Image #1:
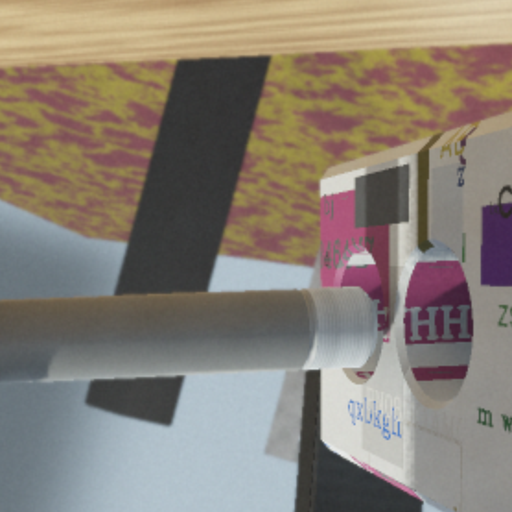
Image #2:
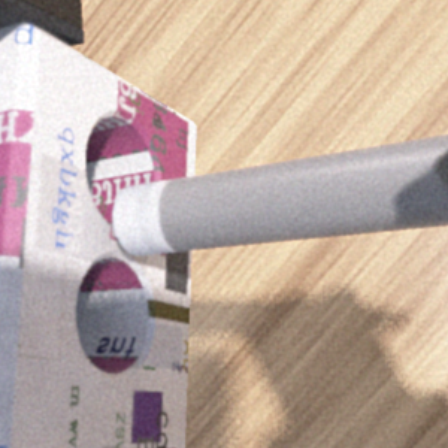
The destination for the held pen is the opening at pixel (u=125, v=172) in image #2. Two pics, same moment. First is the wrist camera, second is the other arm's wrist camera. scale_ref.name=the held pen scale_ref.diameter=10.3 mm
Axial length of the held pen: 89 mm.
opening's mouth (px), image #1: (355, 314)
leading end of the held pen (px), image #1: (364, 326)
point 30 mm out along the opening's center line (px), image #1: (137, 323)
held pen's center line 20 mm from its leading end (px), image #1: (210, 333)
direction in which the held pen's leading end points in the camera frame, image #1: [1.00, -0.04, 0.08]
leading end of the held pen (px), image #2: (129, 221)
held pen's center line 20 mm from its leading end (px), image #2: (248, 206)
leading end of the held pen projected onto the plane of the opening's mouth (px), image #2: (118, 223)
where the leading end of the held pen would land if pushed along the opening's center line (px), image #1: (380, 326)
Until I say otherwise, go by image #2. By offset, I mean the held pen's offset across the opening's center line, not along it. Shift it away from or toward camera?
Away
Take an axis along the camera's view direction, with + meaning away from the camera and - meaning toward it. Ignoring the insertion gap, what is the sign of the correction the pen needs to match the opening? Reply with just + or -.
+
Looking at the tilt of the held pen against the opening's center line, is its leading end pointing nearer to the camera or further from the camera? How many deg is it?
0.0 deg
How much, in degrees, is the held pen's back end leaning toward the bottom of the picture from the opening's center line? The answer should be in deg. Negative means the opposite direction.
0.0
